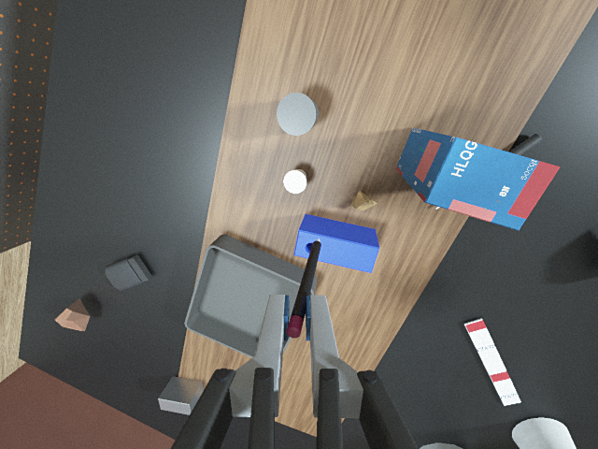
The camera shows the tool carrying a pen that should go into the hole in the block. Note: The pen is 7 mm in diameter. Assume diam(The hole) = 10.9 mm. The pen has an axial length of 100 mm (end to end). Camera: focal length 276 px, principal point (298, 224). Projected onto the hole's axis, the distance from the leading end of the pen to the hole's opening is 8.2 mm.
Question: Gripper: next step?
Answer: Tilt the pen's back end 3° toward the viewer, pivoting on its leading end. Shift the pen 0.4 cm to the left and 1.5 cm away from the viewer. Then slide it straight in.

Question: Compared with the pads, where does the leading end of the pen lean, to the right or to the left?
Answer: Right
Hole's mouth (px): (311, 248)
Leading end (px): (318, 238)
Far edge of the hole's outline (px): (310, 253)
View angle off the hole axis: 28°
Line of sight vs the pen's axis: 29°
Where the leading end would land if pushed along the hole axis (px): (319, 234)
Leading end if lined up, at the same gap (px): (310, 252)
